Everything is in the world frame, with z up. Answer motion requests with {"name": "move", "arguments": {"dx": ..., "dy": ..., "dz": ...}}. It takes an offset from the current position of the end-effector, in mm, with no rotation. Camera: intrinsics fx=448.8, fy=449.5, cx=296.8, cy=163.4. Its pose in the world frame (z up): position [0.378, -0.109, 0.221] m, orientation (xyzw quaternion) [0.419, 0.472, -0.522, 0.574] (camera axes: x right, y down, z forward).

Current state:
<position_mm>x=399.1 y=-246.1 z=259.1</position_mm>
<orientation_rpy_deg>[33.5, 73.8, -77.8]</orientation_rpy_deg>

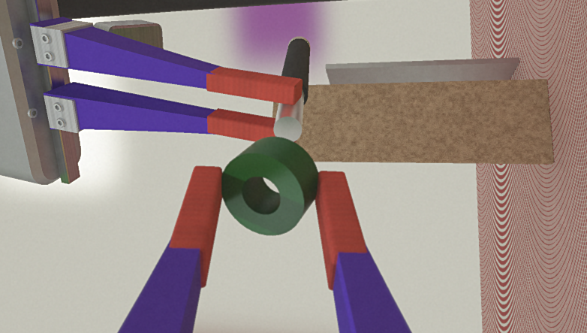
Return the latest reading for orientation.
[33.5, 73.8, -77.8]
